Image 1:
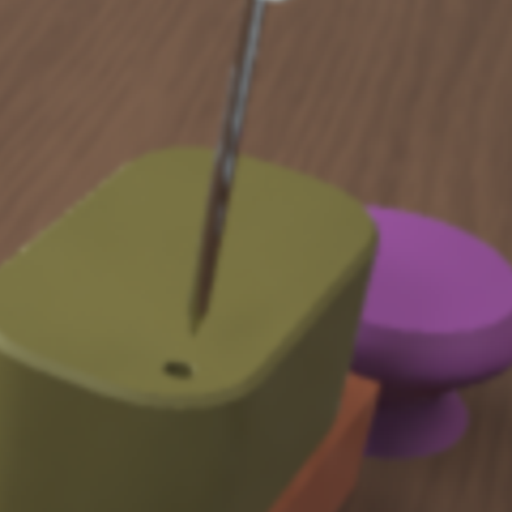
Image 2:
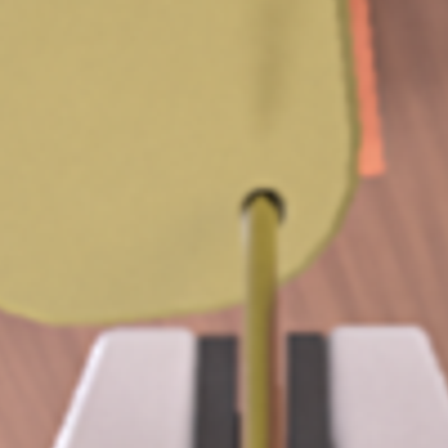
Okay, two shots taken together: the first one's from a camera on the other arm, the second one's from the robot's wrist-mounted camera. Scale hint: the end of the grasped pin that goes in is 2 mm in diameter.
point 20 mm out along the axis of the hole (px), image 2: (265, 353)
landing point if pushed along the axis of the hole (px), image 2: (260, 181)

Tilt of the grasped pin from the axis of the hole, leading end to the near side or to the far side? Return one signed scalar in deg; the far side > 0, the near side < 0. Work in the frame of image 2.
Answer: 0

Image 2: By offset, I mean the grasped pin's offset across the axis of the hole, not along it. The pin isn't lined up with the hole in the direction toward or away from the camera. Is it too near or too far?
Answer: Too near
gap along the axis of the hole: 2.7 mm
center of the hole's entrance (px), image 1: (179, 369)
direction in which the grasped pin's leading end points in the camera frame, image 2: [0.03, -0.58, 0.82]
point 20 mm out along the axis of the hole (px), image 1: (214, 179)
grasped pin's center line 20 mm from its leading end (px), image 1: (228, 144)
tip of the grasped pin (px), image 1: (192, 336)
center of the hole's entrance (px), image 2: (264, 210)
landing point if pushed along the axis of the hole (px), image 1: (188, 360)
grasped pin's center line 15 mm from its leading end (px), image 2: (261, 303)
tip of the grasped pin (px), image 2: (260, 197)
